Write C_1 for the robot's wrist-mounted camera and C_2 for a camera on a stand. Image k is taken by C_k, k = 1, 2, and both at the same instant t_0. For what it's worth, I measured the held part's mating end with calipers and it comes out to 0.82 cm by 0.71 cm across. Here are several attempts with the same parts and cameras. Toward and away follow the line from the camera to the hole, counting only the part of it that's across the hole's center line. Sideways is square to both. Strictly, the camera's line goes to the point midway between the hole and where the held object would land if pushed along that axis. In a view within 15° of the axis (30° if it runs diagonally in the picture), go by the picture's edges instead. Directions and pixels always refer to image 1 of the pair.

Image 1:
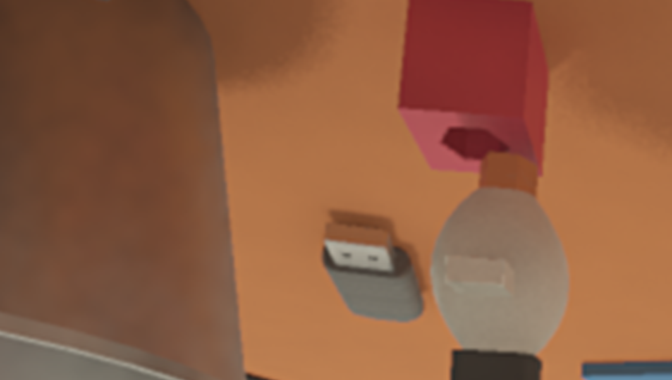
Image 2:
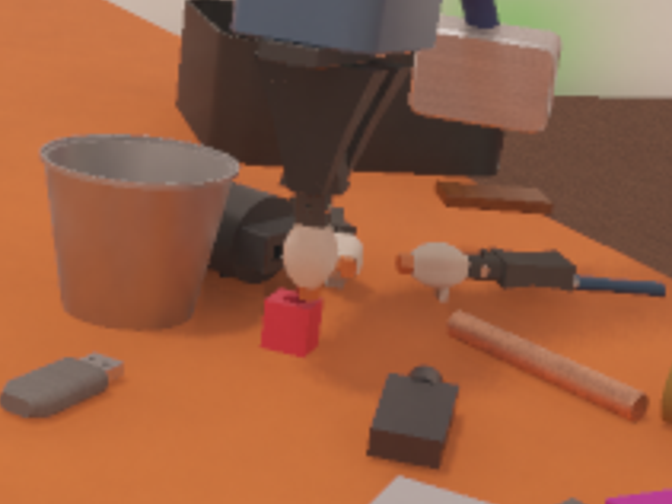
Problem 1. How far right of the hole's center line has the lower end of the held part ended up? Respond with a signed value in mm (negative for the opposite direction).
5
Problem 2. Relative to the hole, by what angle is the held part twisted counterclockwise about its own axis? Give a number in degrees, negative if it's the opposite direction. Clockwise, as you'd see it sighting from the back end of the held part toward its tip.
1
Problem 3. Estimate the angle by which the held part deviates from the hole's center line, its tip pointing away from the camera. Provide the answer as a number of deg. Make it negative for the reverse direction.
-8
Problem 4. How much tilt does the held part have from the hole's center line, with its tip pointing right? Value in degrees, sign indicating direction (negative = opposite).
-1

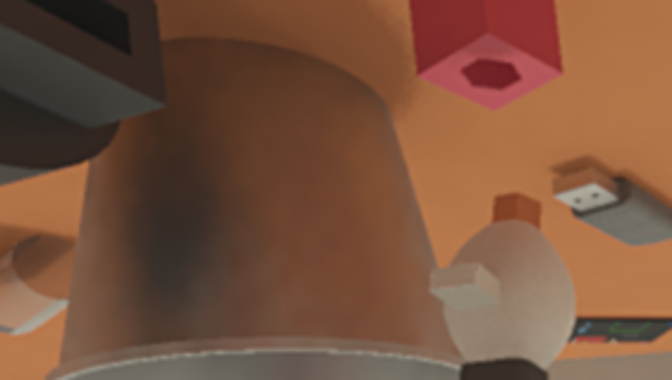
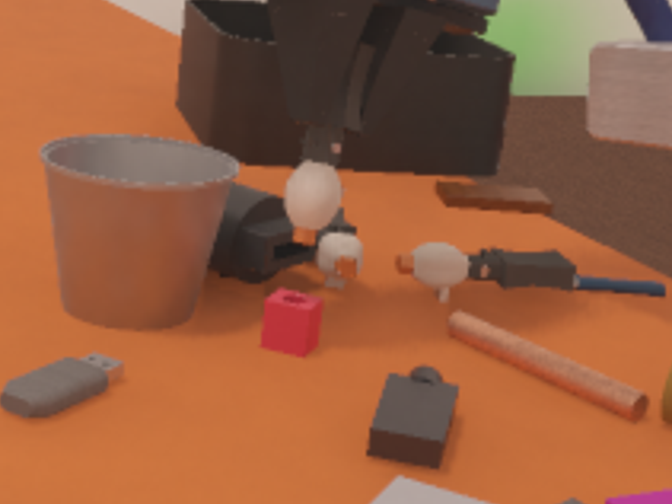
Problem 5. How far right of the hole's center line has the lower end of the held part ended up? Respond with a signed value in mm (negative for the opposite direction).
2
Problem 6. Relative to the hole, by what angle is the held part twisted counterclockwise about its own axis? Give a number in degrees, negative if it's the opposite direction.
-17
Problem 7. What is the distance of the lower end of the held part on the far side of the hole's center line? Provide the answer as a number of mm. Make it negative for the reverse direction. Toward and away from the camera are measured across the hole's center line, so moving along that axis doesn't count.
0
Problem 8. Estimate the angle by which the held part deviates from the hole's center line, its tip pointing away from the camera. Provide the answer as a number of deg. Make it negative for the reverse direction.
10
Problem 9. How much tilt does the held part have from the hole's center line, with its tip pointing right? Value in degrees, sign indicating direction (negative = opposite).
10

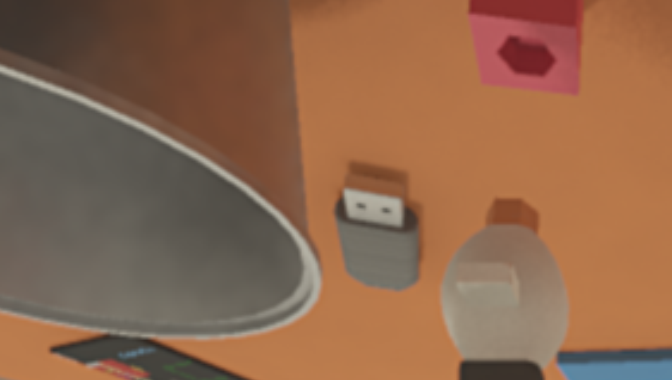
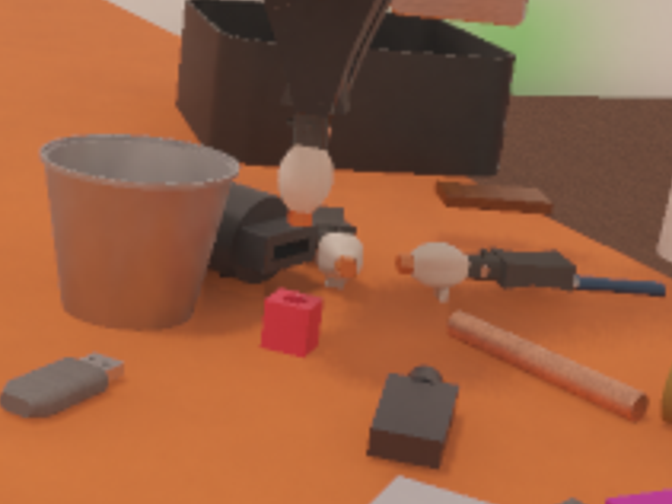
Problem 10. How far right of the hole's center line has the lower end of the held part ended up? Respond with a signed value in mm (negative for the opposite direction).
0
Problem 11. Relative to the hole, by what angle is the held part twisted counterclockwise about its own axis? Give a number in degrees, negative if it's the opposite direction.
6
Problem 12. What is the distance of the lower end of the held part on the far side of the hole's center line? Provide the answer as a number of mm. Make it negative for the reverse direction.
2
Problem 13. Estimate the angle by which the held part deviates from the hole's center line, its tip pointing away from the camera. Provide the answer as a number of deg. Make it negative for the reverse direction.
1
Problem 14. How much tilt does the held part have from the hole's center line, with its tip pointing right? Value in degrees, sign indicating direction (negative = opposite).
-1

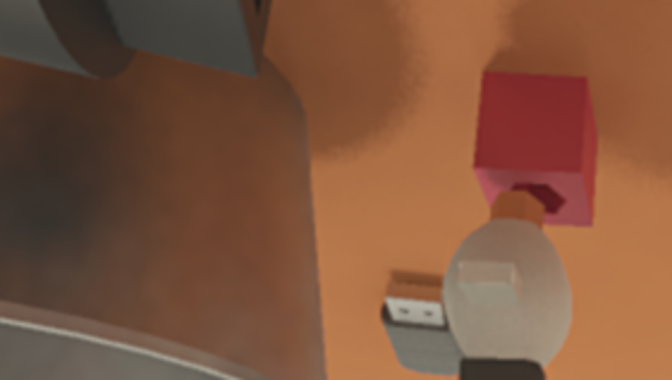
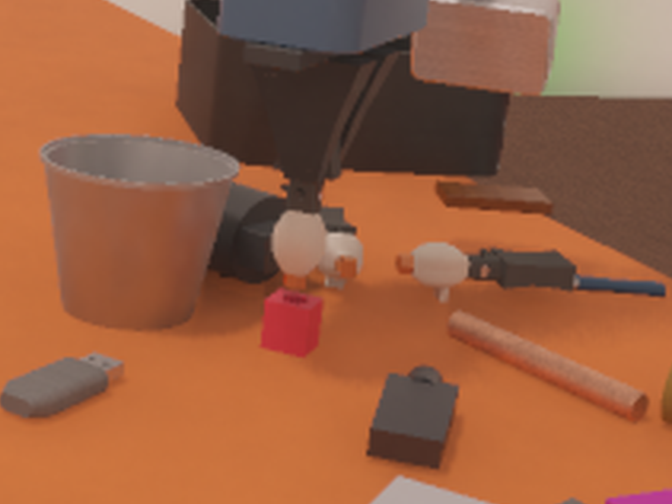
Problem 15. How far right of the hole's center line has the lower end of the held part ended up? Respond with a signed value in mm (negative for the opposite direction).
-3
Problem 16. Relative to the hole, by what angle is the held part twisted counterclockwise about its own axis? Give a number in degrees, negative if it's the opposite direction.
0
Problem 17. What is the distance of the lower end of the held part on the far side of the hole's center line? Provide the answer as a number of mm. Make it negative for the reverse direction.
-3
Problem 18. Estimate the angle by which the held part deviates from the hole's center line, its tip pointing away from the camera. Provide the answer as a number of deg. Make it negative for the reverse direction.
0
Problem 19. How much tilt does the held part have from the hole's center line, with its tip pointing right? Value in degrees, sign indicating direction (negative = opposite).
0

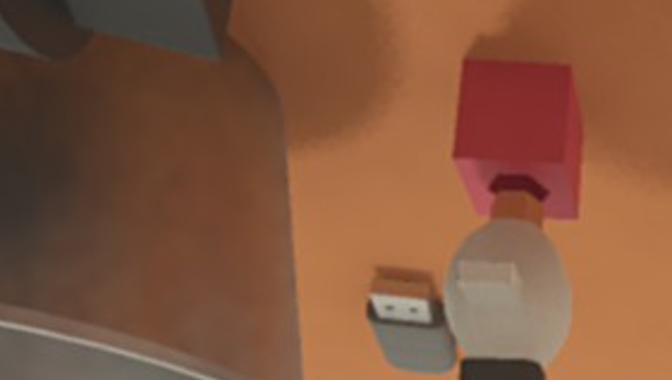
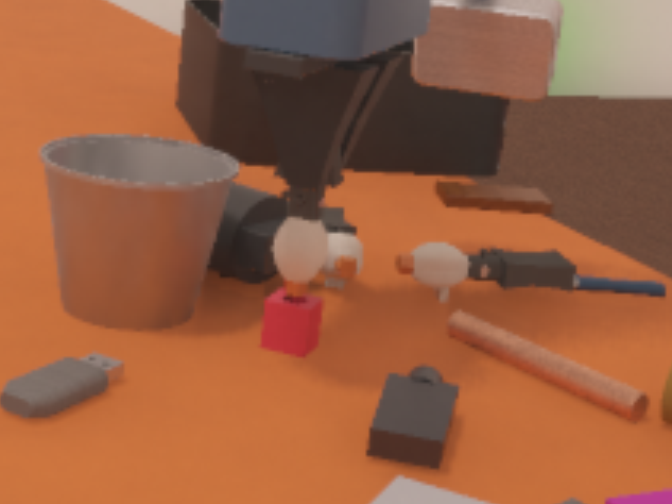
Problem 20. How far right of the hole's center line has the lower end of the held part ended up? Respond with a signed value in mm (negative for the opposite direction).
0
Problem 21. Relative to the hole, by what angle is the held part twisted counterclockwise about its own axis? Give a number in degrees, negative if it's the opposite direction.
0
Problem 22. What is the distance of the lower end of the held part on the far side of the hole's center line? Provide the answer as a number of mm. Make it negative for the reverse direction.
0
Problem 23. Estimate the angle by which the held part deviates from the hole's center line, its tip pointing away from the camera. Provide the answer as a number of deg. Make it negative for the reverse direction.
0
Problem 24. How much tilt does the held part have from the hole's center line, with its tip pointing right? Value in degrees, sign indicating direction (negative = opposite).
0

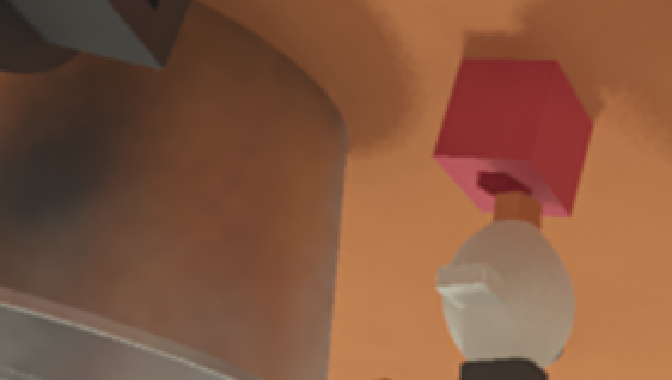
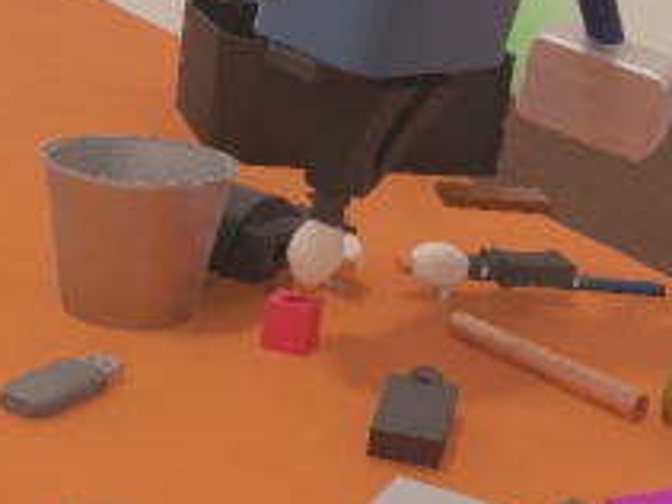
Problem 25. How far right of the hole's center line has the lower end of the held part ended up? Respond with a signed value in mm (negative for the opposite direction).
3
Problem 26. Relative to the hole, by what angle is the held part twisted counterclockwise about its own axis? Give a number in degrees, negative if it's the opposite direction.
0
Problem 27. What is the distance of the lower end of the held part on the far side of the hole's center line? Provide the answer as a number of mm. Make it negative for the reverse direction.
-2
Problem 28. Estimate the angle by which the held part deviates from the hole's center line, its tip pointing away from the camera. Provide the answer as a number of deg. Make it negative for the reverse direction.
5
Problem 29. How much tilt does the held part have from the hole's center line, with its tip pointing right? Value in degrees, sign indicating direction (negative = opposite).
-8
